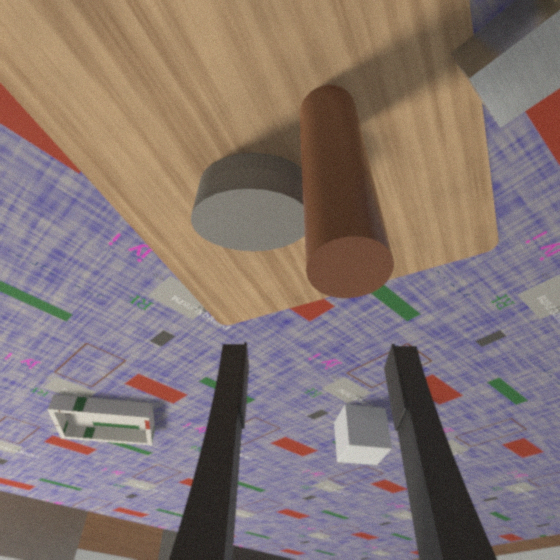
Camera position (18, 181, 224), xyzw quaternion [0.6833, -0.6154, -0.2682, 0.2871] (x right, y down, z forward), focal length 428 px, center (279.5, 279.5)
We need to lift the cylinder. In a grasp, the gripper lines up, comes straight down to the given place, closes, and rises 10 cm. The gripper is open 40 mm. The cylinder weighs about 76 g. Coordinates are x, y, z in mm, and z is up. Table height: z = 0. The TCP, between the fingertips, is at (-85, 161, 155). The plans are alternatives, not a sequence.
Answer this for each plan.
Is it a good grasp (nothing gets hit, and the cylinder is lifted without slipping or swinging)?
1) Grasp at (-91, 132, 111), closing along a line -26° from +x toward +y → No.
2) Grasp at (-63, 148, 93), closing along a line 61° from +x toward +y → No.
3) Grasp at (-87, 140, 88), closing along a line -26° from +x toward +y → Yes.
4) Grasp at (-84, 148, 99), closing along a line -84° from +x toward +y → Yes.
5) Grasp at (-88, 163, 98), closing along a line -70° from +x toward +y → No.
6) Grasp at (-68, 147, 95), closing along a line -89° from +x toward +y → No.
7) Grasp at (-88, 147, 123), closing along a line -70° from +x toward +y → No.
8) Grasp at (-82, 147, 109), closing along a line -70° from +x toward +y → Yes.
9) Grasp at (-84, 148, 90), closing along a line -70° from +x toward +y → Yes.
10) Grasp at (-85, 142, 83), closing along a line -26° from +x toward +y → Yes.
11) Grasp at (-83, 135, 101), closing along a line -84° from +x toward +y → No.
